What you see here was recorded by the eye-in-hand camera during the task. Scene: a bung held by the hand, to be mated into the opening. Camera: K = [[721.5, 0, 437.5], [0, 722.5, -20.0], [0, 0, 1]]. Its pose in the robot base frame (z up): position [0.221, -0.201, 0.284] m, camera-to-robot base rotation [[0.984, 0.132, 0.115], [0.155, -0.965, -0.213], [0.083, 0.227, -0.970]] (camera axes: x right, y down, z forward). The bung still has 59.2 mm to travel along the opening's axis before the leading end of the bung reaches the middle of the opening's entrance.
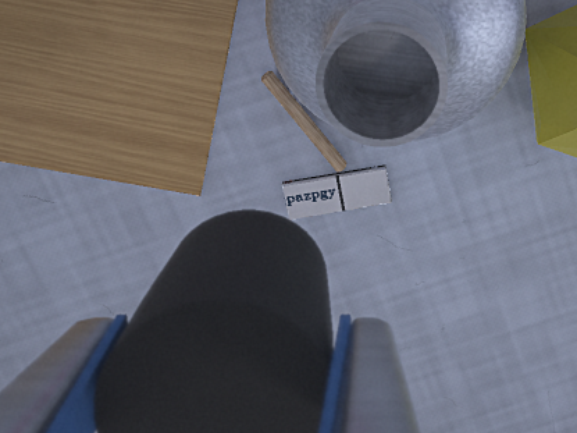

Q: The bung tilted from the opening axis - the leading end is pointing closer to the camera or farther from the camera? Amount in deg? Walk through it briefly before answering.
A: Leading end at (248, 282)
20 mm back along its center line: (222, 382)
If it were straight, that would be at (205, 386)
The difference has a component of 8.4 px closer to the camera
At about 7.14 px/mm, that's 8.4 / 7.14 = 1.2 mm
Its tail end leans asin(1.2 / 20) = 3° that way, so its leading end points farther from the camera
Answer: Farther, 3°
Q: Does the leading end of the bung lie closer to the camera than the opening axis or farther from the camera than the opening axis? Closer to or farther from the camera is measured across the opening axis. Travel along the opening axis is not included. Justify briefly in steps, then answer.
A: Leading end at (248, 282), opening at (381, 85)
Gap along the axis ≈ 59.2 mm
Pushed straight in, it lands at (315, 119)
Its miss has a component of 51.2 px farther from the camera
Scale that way ≈ 4.17 px/mm
Offset = 51.2 / 4.17 = 12.3 mm
Answer: Farther
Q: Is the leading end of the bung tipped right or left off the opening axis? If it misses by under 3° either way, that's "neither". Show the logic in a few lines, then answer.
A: Leading end at (248, 282)
20 mm back along its center line: (222, 382)
If it were straight, that would be at (205, 386)
The difference has a component of 15.5 px right
At about 8.44 px/mm, that's 15.5 / 8.44 = 1.8 mm
Its tail end leans asin(1.8 / 20) = 5° that way, so its leading end points left
Answer: Left
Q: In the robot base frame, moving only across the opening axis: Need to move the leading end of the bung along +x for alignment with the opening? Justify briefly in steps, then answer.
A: Move right ≈ 11.9 mm, along [0.98, -0.16, 0.08]
Move farther from the camera ≈ -12.3 mm, along [-0.16, -0.99, -0.01]
x: 11.9 × 0.98 + -12.3 × -0.16 = 13.6 mm
Answer: Yes
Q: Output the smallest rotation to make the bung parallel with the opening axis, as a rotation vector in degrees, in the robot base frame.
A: [2, -6, 0]
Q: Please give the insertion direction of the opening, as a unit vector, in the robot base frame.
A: [0.08, 0.00, -1.00]
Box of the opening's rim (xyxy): [323, 29, 439, 139]
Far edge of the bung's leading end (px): (227, 350)
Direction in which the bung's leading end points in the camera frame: [-0.11, -0.19, 0.98]
